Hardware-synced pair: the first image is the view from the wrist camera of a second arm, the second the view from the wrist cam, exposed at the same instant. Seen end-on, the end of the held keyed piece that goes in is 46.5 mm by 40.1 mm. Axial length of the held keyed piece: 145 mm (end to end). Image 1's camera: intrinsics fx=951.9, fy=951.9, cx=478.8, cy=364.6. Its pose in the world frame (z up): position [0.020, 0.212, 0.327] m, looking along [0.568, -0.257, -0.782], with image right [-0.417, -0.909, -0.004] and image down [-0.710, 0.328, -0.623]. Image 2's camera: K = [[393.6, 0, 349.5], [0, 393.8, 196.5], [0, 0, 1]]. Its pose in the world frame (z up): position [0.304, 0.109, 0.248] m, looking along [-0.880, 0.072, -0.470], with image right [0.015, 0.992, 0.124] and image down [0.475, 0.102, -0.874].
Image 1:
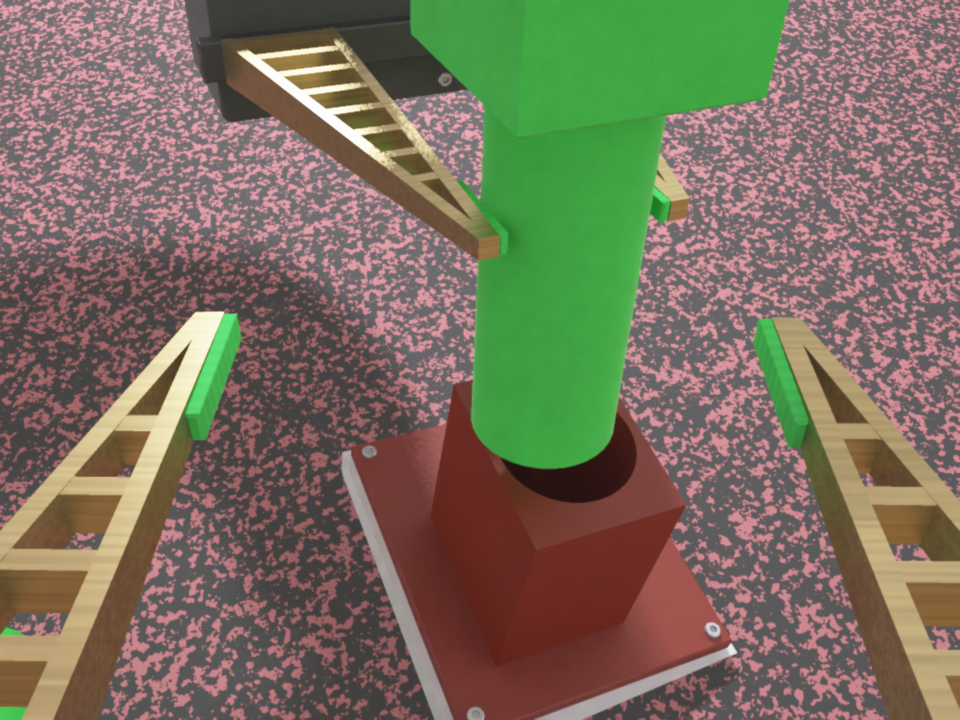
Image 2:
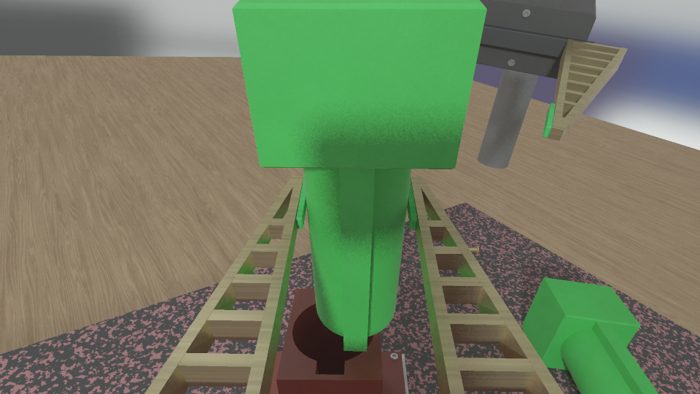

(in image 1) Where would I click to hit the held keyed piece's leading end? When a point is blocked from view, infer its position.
[542, 418]

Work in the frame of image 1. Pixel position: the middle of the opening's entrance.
[566, 442]

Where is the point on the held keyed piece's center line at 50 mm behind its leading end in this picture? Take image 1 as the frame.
[558, 268]

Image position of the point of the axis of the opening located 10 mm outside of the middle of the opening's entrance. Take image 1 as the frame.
[573, 421]

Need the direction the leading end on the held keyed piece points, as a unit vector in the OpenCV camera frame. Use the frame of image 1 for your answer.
[-0.04, 0.78, 0.63]

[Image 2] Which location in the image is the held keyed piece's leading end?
[355, 302]

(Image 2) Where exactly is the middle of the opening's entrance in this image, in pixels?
[333, 328]

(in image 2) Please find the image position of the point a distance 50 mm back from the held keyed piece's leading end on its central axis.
[356, 230]

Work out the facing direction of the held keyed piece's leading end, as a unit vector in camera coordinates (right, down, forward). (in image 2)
[0.00, 0.78, 0.63]

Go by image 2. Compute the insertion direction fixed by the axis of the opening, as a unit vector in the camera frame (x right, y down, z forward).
[0.02, 0.88, 0.47]

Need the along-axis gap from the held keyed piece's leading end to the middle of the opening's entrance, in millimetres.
17 mm

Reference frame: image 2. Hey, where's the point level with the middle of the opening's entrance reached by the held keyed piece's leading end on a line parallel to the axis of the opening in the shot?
[356, 327]

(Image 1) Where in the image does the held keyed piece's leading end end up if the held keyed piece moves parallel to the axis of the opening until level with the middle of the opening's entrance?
[531, 454]

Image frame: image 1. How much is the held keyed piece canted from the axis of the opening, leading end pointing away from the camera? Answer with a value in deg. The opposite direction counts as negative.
-7

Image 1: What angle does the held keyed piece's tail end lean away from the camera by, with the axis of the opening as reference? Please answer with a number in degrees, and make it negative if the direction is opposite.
+7

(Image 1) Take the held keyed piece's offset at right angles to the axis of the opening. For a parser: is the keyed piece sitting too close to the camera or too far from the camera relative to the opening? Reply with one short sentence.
It is too close to the camera.

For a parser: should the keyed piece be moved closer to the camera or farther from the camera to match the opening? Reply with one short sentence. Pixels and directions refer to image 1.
It should be moved farther from the camera.

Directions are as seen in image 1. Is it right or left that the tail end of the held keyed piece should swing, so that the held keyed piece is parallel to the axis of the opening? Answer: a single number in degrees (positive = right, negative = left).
+8

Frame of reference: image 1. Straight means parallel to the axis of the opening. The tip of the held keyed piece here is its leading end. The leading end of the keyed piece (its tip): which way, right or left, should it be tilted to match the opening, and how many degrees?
Left, 8°

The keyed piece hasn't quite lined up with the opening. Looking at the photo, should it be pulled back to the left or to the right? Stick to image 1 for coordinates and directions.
It should be pulled back to the right.
